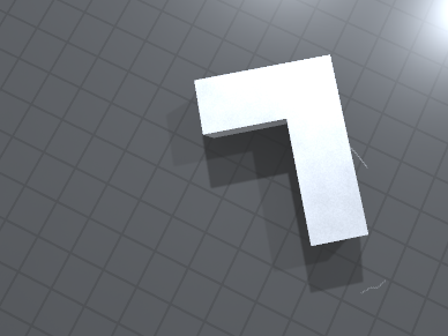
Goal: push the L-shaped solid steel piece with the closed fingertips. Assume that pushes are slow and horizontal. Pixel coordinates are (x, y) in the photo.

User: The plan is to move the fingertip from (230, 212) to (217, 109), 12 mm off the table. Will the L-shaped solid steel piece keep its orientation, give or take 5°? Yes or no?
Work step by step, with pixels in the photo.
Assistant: In the photo, it goes mostly up.
The center of mass is at (294, 133).
The push's line passes left of the center of mass.
Pushing up, left of the center of mass, turns it clockwise.
Answer: No
